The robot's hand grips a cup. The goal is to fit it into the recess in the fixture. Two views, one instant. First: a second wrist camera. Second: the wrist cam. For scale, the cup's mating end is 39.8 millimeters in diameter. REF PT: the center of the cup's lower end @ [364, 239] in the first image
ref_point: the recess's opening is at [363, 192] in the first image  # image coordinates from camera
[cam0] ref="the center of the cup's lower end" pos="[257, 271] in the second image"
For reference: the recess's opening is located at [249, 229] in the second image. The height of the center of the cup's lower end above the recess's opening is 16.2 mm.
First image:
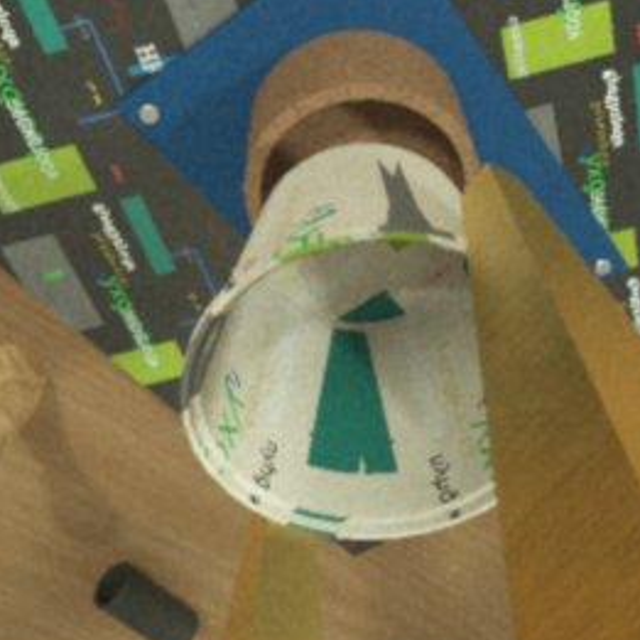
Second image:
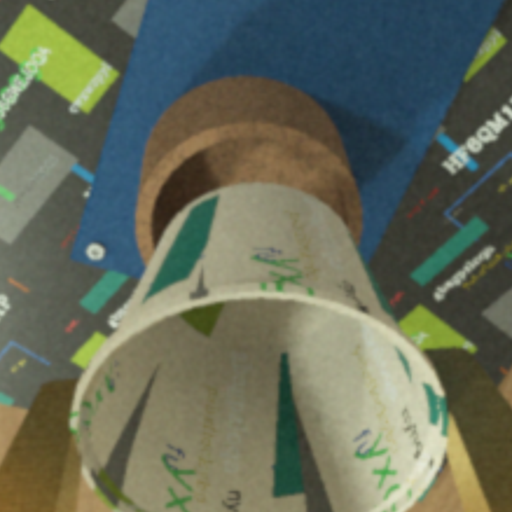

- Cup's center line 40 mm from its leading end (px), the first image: [377, 375]
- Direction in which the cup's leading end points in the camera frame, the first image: [-0.06, -0.51, 0.86]
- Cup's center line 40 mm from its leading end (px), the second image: [258, 414]
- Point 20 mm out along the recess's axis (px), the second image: [254, 280]
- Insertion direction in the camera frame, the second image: [-0.05, -0.54, 0.84]
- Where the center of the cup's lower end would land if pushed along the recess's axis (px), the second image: [252, 230]
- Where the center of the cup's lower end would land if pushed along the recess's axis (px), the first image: [359, 194]

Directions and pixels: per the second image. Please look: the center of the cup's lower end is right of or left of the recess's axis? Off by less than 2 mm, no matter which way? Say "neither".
neither

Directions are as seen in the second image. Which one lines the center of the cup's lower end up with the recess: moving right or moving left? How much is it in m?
Left, 0.0006 m

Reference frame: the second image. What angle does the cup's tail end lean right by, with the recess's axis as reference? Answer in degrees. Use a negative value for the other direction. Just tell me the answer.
-3

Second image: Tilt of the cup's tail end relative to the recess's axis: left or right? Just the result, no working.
Left

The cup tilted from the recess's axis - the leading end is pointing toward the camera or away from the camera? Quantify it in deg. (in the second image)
Toward, 2°

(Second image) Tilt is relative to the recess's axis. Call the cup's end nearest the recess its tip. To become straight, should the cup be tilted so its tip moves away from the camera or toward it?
It should be tilted so its tip moves away from the camera.
